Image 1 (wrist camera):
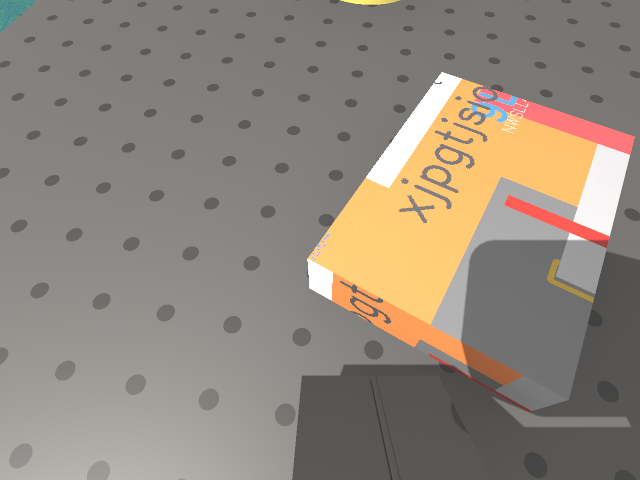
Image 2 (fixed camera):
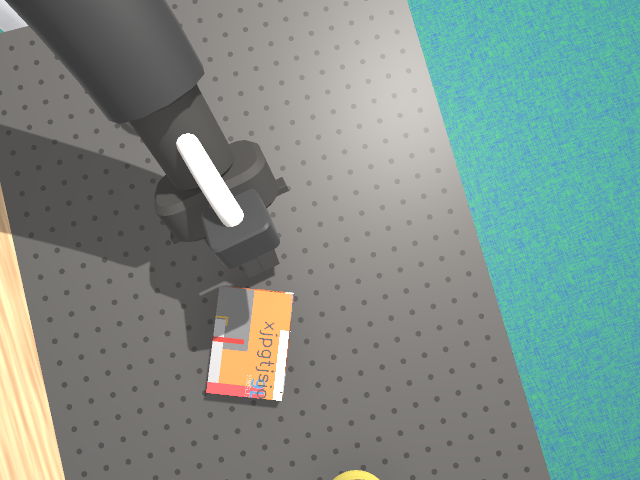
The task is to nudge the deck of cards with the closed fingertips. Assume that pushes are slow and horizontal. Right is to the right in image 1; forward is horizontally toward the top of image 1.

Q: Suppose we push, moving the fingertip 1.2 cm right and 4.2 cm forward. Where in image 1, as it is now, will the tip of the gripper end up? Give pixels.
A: [403, 252]

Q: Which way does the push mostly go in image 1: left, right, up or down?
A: up

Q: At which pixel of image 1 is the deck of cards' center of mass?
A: [477, 210]

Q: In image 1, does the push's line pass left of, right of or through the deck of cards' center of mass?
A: Left of it

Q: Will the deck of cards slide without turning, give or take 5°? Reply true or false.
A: false

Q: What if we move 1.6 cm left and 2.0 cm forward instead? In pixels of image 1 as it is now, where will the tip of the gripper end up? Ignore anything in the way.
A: [298, 330]
